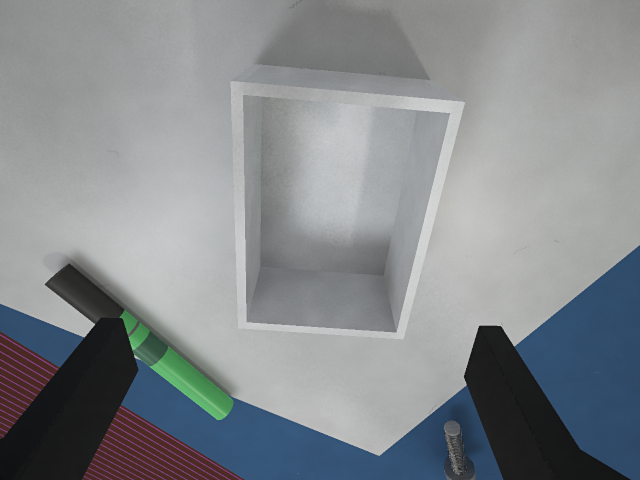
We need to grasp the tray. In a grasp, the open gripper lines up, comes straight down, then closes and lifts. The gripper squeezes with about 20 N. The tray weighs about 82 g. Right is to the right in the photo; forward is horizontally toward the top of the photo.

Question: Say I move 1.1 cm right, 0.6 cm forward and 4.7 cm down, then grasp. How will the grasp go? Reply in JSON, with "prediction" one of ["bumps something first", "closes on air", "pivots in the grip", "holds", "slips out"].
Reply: {"prediction": "closes on air"}

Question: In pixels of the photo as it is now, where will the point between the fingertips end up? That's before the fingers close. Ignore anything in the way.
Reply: (336, 246)

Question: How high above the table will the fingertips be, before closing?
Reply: 5.8 cm

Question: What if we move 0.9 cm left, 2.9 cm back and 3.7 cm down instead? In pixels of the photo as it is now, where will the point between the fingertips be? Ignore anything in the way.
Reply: (285, 332)

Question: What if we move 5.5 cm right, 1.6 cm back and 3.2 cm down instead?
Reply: (453, 316)

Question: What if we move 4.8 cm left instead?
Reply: (133, 349)
